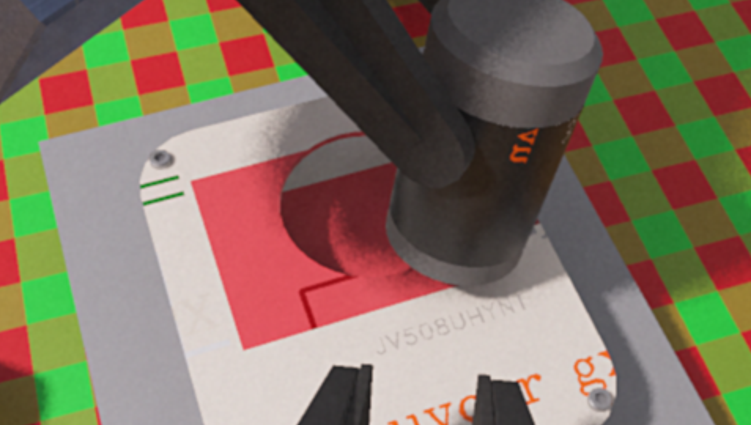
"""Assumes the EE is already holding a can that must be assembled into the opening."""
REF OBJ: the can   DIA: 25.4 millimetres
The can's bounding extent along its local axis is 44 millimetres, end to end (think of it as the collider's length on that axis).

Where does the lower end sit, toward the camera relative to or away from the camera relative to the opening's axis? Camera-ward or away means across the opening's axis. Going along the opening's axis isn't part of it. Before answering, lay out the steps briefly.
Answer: Lower end at (452, 241), opening at (367, 200)
Gap along the axis ≈ 2.9 mm
Pushed straight in, it lands at (450, 249)
Its miss has a component of 40.8 px toward the camera
Scale that way ≈ 4.43 px/mm
Offset = 40.8 / 4.43 = 9.2 mm
So: toward
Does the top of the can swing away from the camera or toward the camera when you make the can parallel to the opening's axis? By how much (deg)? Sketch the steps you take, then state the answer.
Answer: Lower end at (452, 241)
30 mm back along its center line: (495, 104)
If it were straight, that would be at (473, 133)
The difference has a component of 36.2 px away from the camera
At about 5.1 px/mm, that's 36.2 / 5.1 = 7.1 mm
Its top leans asin(7.1 / 30) = 14° that way, so its lower end points toward the camera
So: toward, 14 degrees
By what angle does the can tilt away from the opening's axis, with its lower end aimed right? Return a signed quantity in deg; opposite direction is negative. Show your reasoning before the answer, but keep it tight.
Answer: Lower end at (452, 241)
30 mm back along its center line: (495, 104)
If it were straight, that would be at (473, 133)
The difference has a component of 21.3 px right
At about 6.54 px/mm, that's 21.3 / 6.54 = 3.3 mm
Its top leans asin(3.3 / 30) = 6° that way, so its lower end points left
So: -6
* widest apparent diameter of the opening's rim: 176 px
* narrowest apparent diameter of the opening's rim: 145 px
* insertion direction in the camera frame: [-0.03, 0.43, 0.90]
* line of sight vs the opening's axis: 35 degrees
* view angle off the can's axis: 48 degrees
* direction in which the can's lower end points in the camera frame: [-0.16, 0.62, 0.77]
